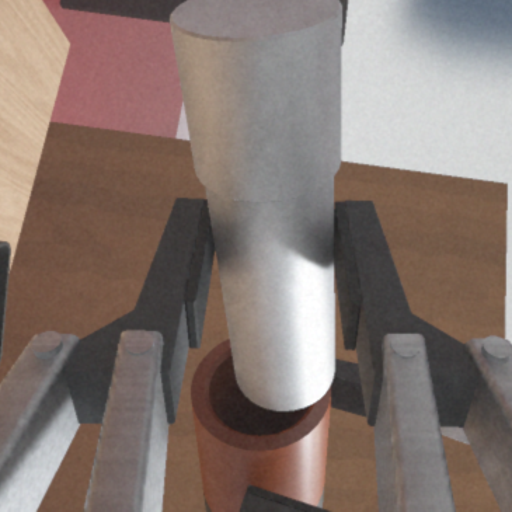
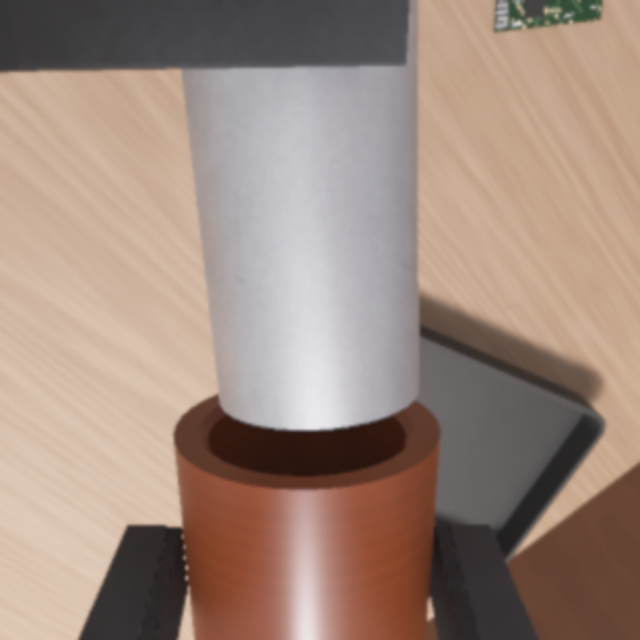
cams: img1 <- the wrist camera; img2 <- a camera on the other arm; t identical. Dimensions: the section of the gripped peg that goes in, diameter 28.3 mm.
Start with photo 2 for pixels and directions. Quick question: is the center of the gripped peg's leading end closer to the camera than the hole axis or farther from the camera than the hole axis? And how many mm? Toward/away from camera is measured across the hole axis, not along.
Closer, 7 mm

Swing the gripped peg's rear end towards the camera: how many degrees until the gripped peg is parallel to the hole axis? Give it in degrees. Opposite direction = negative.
3

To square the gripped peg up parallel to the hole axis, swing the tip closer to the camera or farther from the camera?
Farther

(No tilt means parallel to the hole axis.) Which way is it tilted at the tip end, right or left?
right

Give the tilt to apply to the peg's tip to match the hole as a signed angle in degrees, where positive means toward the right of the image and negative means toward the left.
-3°

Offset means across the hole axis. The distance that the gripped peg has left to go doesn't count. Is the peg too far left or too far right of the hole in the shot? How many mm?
Right, 2 mm

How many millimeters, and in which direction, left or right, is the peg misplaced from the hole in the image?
2 mm, right

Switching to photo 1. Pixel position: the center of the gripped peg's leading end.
(284, 365)

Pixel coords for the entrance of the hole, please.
(261, 384)

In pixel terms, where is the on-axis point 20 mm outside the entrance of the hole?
(259, 337)

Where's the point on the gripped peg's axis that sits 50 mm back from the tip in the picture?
(273, 230)

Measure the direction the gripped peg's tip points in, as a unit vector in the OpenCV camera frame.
[0.06, 0.83, 0.56]

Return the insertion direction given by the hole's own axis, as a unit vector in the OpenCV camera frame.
[0.00, 0.85, 0.53]

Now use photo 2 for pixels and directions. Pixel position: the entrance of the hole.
(306, 426)

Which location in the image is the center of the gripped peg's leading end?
(318, 391)

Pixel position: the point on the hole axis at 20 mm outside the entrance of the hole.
(304, 298)

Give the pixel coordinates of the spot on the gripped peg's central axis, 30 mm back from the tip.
(305, 166)

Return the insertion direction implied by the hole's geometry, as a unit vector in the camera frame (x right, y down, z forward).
[0.01, 0.87, 0.49]

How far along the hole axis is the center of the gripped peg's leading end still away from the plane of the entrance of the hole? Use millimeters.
8 mm

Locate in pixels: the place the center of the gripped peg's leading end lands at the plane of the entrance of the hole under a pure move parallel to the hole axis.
(319, 444)

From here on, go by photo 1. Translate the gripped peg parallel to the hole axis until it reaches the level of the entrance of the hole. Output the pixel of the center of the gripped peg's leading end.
(284, 385)
